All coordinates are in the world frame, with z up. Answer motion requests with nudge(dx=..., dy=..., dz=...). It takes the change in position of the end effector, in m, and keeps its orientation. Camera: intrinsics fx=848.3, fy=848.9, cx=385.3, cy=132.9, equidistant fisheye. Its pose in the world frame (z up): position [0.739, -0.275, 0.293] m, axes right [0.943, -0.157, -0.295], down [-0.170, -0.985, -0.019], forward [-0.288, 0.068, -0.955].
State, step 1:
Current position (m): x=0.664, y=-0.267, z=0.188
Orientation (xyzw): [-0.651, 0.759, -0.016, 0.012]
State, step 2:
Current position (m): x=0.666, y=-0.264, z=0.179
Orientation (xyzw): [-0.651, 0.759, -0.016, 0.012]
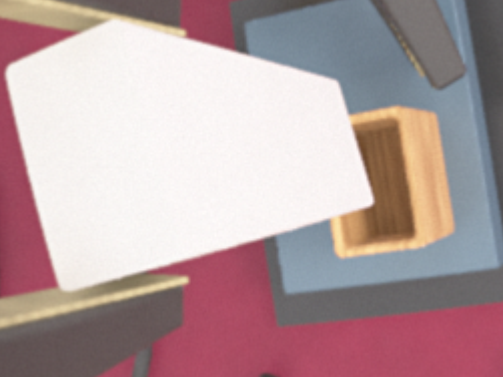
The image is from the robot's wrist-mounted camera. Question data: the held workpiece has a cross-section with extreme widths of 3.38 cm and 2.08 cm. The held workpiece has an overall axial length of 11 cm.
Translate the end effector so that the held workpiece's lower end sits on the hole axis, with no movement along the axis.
nudge(dx=0.004, dy=-0.009, dz=0.000)

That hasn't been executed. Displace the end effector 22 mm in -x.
nudge(dx=-0.022, dy=0.000, dz=0.000)

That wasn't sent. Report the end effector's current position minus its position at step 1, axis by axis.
x=0.002, y=0.003, z=-0.009

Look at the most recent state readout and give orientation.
[-0.651, 0.759, -0.016, 0.012]
